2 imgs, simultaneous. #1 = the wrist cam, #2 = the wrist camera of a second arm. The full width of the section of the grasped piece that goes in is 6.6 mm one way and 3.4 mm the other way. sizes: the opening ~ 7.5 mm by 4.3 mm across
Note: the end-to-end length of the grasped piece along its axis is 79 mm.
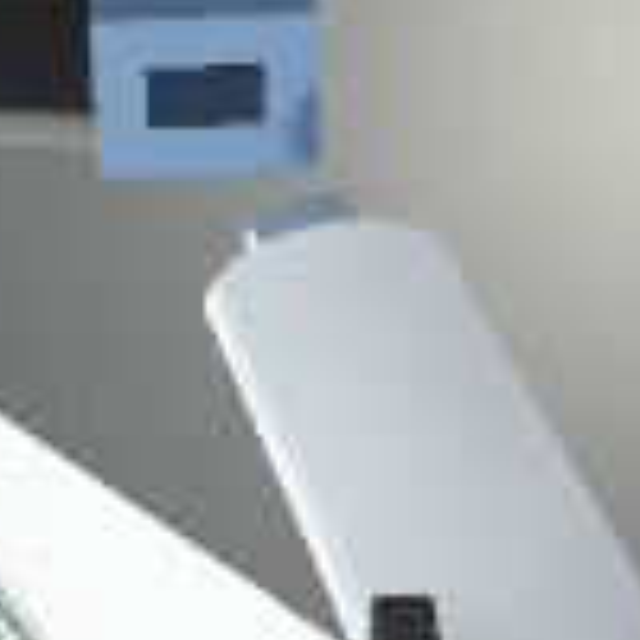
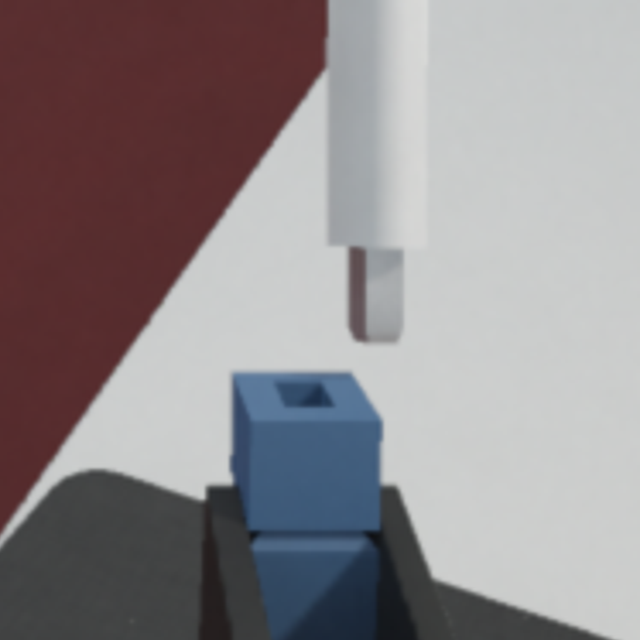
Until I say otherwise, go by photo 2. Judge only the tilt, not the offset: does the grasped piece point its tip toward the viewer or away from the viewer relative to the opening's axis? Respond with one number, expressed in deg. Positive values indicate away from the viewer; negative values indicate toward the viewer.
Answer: -11
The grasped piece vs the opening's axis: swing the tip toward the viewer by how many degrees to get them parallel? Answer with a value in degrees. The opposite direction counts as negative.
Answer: -11
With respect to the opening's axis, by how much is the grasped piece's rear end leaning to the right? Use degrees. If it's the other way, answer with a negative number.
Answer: -1
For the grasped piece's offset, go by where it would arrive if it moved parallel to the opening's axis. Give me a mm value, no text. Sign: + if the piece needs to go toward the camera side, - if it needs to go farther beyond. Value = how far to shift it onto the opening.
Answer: 6.3
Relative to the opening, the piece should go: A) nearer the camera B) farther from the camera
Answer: A
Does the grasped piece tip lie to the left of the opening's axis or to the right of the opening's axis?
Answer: Right
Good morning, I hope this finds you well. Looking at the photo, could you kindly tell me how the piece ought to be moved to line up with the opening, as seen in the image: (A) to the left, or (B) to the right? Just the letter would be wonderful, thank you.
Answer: A
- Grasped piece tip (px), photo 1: (292, 216)
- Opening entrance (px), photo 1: (206, 96)
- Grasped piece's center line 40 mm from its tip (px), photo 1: (475, 571)
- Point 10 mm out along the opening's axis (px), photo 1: (208, 169)
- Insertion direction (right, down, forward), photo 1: [0.00, -0.45, 0.90]
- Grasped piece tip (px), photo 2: (374, 342)
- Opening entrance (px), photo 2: (303, 394)
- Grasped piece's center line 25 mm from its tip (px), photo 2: (376, 64)
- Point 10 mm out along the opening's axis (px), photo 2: (307, 282)
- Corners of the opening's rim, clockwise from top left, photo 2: (273, 382), (321, 382), (336, 408), (285, 408)
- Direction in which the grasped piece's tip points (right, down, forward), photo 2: [-0.01, 1.00, -0.03]
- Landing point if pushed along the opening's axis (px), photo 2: (373, 377)
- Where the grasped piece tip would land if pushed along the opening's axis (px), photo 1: (290, 192)
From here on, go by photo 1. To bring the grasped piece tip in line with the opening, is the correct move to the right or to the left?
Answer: Left
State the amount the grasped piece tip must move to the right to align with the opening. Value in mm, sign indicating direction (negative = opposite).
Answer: -5.0
